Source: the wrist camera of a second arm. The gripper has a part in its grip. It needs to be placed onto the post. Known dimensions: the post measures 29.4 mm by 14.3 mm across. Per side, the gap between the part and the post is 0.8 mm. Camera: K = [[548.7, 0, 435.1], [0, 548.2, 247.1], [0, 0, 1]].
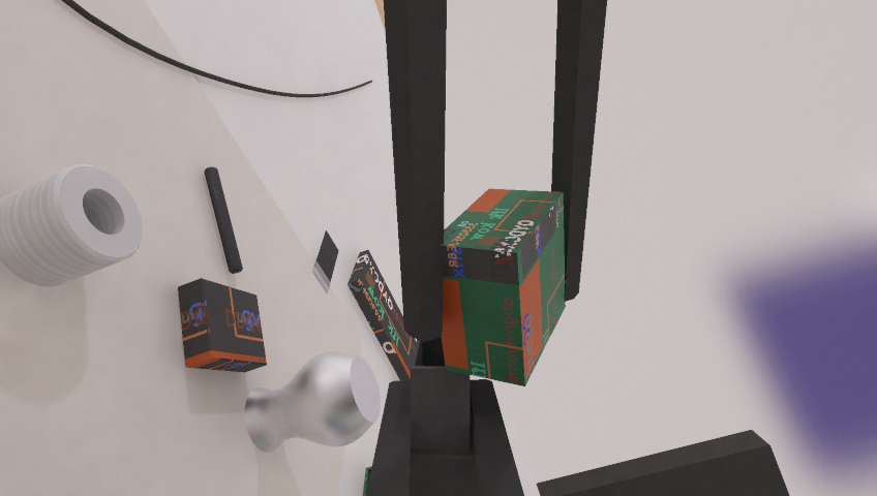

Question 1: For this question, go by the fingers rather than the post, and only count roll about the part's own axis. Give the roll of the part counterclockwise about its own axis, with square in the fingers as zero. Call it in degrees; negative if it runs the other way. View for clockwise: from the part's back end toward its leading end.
24
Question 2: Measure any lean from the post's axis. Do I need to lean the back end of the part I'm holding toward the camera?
No.
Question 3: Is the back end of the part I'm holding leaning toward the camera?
Yes.
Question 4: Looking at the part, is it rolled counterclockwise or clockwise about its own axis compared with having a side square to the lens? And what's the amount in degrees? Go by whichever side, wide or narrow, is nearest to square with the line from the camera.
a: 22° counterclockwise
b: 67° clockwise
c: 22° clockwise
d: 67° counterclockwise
c
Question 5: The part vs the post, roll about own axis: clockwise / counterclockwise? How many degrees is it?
clockwise, 25°
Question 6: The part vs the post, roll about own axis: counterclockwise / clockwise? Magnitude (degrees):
clockwise, 25°
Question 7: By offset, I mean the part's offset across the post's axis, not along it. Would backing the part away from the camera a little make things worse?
No
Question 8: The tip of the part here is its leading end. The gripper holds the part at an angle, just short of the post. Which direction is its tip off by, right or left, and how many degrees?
Right, 6 degrees
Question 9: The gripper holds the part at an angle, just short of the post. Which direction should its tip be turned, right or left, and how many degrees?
Left, 6 degrees
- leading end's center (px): (509, 337)
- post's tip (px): (442, 346)
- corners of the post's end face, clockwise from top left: (419, 328), (468, 328), (470, 370), (410, 368)
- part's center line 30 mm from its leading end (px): (501, 228)
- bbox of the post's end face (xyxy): [410, 328, 470, 370]
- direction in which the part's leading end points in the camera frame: [0.12, 0.90, 0.42]
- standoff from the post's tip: 4.8 mm
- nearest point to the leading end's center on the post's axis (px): (442, 329)
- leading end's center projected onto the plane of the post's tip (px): (509, 354)
